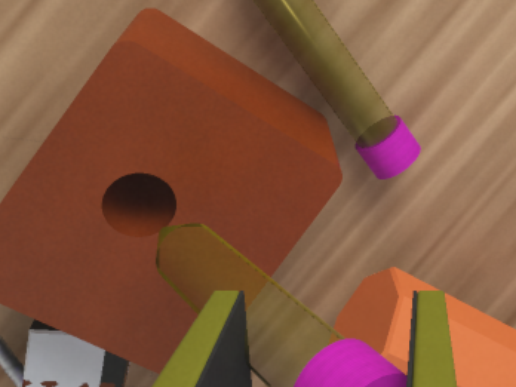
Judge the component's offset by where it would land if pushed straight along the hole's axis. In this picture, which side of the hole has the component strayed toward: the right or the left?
It has strayed toward the right.
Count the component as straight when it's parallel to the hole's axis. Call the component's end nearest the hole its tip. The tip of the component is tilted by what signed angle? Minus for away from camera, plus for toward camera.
-11°
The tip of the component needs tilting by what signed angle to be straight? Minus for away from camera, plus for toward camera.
+11°
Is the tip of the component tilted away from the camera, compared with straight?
Yes
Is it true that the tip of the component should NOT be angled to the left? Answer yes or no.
yes
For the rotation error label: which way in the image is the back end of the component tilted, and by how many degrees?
Right, 25°
